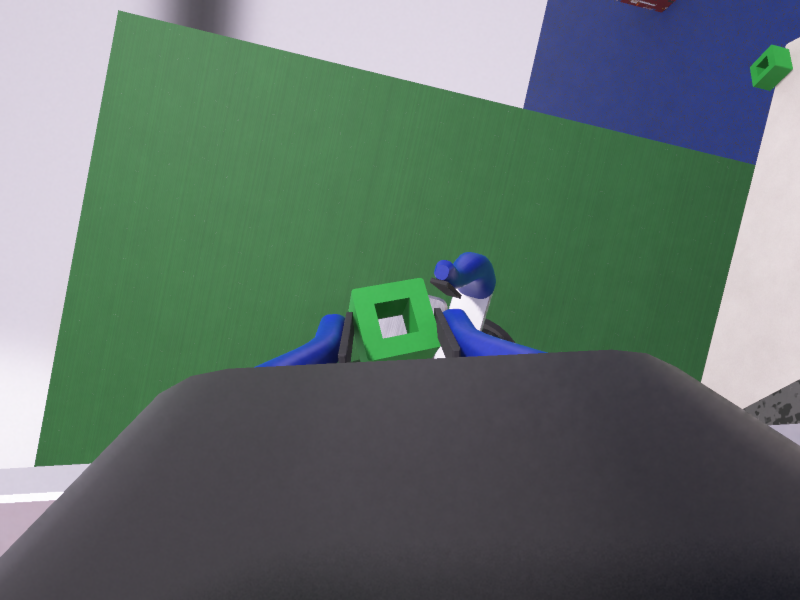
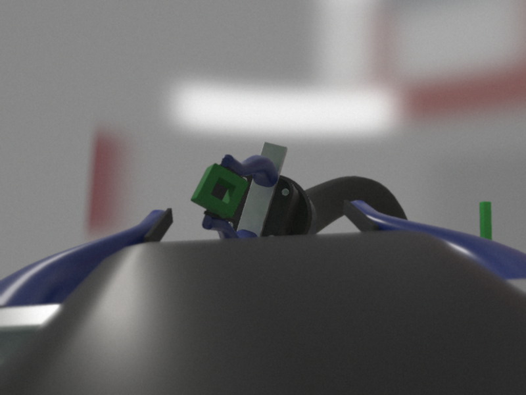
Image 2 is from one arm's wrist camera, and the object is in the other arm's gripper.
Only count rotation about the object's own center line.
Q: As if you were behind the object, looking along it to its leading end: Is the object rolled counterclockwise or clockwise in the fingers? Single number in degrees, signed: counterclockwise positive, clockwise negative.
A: 11.2
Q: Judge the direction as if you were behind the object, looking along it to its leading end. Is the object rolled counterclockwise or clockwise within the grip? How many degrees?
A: 11.2 degrees counterclockwise
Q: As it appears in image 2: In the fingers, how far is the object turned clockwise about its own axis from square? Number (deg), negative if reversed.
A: 11.2
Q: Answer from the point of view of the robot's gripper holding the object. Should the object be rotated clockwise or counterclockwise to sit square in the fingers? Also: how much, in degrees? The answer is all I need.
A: 11.2 degrees clockwise
